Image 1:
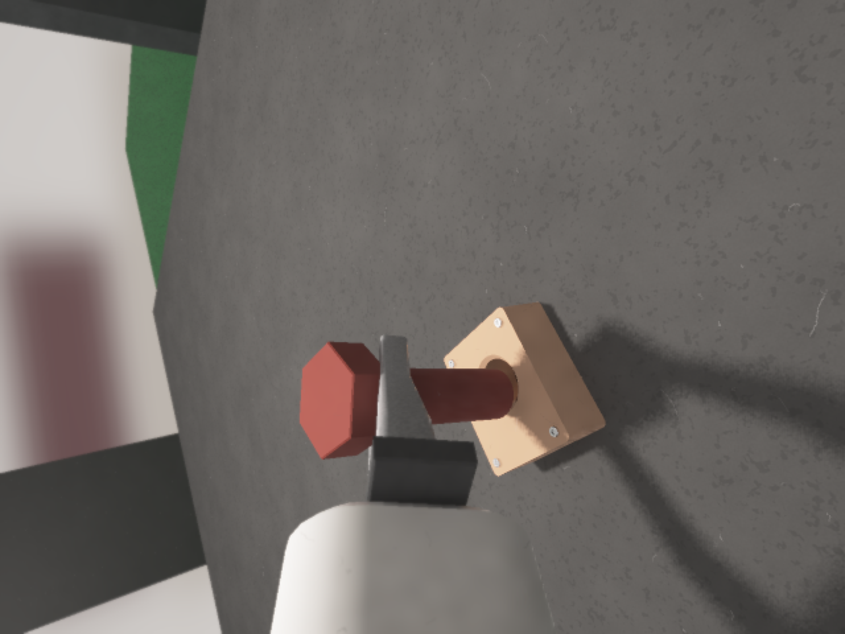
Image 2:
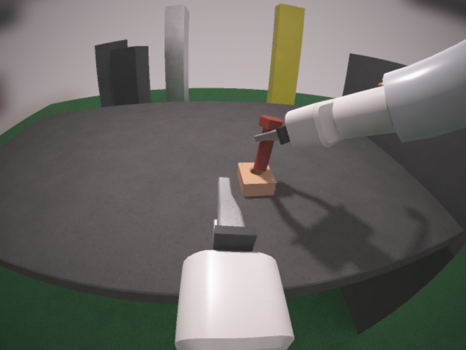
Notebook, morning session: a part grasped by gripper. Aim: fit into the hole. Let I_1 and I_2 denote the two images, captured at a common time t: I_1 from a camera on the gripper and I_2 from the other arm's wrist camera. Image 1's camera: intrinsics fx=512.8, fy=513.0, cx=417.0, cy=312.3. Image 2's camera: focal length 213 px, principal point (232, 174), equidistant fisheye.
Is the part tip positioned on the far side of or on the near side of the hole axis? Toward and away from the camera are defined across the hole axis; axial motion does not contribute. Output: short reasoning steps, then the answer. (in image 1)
Image 1: tip at (494, 393), hole at (497, 383)
Image 2: tip at (259, 168), hole at (257, 170)
Let g be the gap along the axis, d the offset away from image 1's camera, and s the offset downward in image 1
s ≈ 4.0 mm
In image 1 it looks 2.4 mm out along the axis: 0.74 g + 0.68 d - 0.01 s = 2.4
In image 2 it looks 4.1 mm across the axis (right is positive): -1.0 d + 0.04 s = 4.1
Solving: g = 6.9 mm, d = -3.9 mm
=> Near side
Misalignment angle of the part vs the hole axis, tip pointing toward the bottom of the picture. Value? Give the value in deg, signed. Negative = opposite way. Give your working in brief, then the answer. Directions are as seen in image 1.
Tip at (494, 393)
50 mm back along its center line: (403, 397)
If it were straight, that would be at (398, 420)
The difference has a component of 21.1 px toward the top of the picture
At about 2.73 px/mm, that's 21.1 / 2.73 = 7.7 mm
Its rear end leans asin(7.7 / 50) = 9° that way, so its tip points toward the bottom of the picture
=> +9
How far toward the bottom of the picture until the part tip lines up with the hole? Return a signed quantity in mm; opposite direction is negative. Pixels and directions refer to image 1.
-4.0
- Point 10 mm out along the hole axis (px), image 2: (257, 165)
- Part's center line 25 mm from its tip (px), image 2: (263, 154)
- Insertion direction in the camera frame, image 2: [-0.05, 0.83, 0.55]
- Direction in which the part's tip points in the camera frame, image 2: [-0.19, 0.89, 0.42]
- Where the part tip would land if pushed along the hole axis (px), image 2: (259, 172)
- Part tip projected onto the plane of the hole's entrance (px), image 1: (505, 390)
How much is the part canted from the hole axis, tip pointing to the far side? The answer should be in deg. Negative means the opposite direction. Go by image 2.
-9
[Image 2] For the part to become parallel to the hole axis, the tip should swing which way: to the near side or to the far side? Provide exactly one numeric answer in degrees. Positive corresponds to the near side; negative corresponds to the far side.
-9
